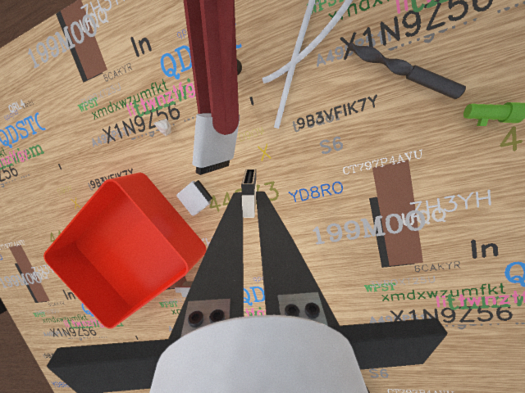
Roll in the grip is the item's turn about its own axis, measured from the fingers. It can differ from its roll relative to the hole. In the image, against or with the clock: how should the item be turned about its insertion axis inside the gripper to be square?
with the clock

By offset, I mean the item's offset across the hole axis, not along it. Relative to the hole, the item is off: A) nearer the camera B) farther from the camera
B

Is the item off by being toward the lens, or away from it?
Away from the lens, 13.0 mm.

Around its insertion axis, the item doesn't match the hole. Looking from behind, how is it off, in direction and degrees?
Clockwise by 31°

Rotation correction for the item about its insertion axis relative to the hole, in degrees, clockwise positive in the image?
-31

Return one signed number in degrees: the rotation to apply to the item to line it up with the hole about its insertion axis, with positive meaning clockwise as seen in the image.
-31

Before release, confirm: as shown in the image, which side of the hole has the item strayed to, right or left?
Left

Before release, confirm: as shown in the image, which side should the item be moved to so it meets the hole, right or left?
Right

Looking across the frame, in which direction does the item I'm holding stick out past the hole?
To the left.

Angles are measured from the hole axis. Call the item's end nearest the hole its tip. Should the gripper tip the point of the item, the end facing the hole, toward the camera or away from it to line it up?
Toward the camera

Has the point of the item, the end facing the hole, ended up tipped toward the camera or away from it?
Away from it

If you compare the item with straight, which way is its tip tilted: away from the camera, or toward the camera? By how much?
Away from the camera, 7 degrees

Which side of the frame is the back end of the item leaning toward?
Right
